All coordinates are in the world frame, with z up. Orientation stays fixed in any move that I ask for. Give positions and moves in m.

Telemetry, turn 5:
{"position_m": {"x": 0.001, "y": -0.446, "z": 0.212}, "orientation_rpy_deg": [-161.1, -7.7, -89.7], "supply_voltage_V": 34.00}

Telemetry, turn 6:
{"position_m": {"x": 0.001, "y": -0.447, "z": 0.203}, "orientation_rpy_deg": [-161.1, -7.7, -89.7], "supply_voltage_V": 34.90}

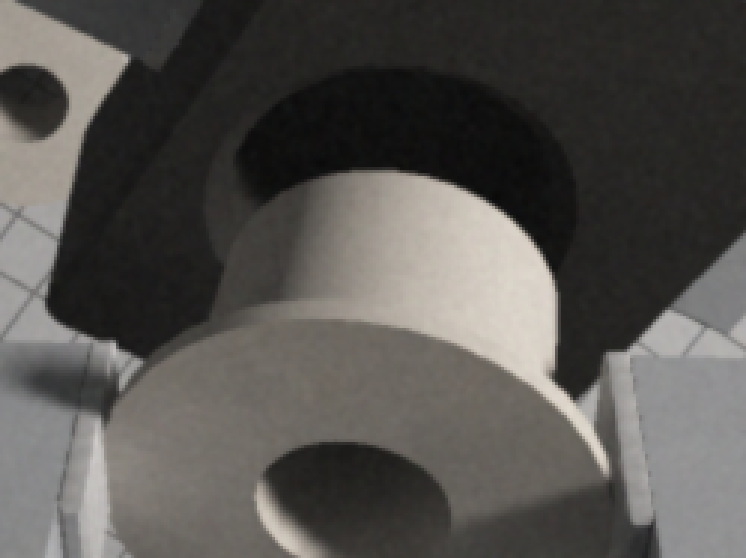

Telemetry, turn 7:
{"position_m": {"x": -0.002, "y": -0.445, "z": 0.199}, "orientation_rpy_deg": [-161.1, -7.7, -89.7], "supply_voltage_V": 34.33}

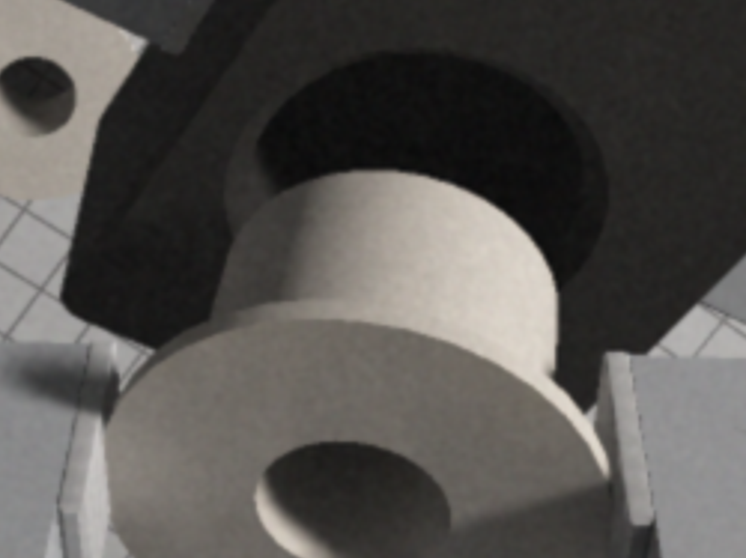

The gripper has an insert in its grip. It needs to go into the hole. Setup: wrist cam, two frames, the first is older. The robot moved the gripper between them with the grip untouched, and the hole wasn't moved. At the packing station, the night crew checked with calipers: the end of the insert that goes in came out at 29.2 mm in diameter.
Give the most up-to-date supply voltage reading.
34.33 V
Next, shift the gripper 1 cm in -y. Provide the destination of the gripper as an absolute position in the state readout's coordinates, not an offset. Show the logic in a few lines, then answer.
Now at {"x": -0.002, "y": -0.445, "z": 0.199}
Move by {"x": 0.000, "y": -0.010, "z": 0.000}
x: -0.002 + 0.000 = -0.002
y: -0.445 - 0.010 = -0.455
z: 0.199 + 0.000 = 0.199
=> {"x": -0.002, "y": -0.455, "z": 0.199}
